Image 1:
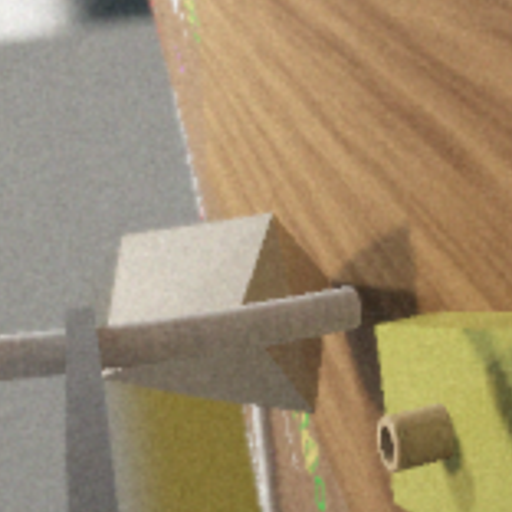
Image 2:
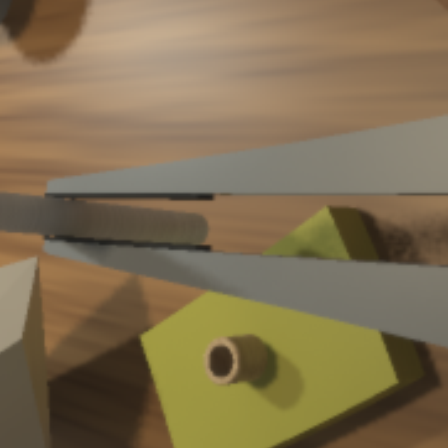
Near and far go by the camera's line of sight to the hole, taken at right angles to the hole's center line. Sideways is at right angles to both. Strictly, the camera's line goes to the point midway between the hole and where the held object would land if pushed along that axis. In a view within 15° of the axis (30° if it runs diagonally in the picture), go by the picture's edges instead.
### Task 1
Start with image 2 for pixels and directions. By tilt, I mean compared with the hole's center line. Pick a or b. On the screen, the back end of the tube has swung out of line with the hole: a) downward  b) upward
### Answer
b
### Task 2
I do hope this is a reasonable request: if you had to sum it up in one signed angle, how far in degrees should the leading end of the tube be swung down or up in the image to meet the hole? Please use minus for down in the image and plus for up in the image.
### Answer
+2°
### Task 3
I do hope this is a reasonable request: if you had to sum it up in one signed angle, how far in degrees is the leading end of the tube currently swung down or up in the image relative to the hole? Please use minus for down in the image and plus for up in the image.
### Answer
-2°
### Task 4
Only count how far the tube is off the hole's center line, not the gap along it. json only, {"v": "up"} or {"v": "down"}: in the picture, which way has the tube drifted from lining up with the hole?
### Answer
{"v": "up"}
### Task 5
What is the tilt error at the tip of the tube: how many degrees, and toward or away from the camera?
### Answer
4° away from the camera
